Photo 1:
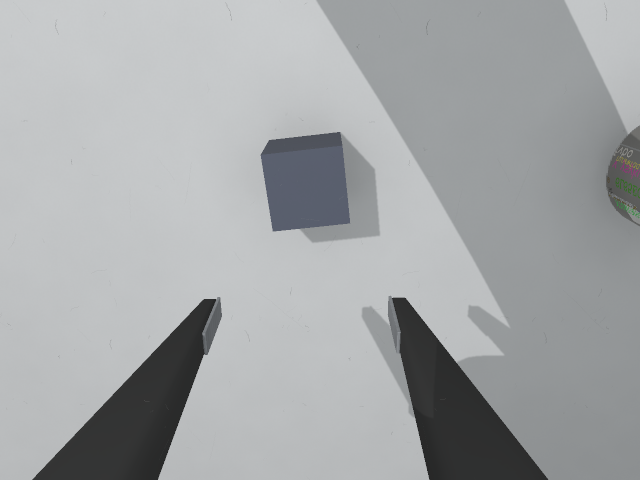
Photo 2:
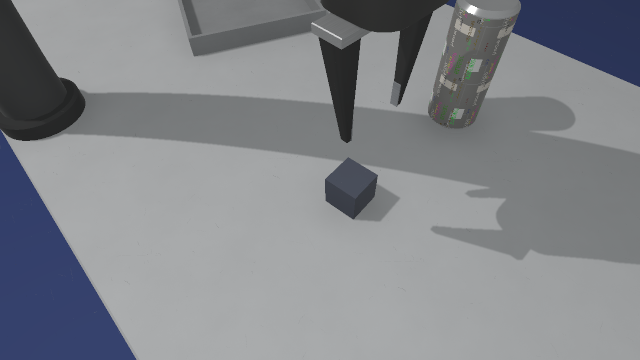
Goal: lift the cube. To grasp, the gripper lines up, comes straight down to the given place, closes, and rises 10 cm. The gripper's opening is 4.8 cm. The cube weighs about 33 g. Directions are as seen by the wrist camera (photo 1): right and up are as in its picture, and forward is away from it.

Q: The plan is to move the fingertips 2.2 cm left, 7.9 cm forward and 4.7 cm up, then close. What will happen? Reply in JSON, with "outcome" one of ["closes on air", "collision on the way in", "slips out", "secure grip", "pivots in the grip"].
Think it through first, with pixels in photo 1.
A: Open fingertips: (204, 176) and (313, 175)
Their height above the table: 1.8 cm
Way in: a finger hits the cube at (312, 177).
Answer: {"outcome": "collision on the way in"}

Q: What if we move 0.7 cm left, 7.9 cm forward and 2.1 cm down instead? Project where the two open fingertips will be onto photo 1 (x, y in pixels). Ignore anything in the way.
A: (239, 331) and (348, 330)

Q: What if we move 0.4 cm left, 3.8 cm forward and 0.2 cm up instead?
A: (229, 287) and (362, 286)

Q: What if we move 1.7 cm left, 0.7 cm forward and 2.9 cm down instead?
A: (168, 398) and (327, 397)

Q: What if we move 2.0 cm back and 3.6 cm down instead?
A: (205, 463) and (398, 462)

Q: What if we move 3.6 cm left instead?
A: (96, 306) and (263, 305)

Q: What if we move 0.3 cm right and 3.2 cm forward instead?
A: (247, 294) and (384, 293)

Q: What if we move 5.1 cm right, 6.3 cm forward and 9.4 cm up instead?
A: (374, 57) and (491, 56)

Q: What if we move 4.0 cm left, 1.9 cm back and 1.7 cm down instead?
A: (48, 383) and (238, 381)
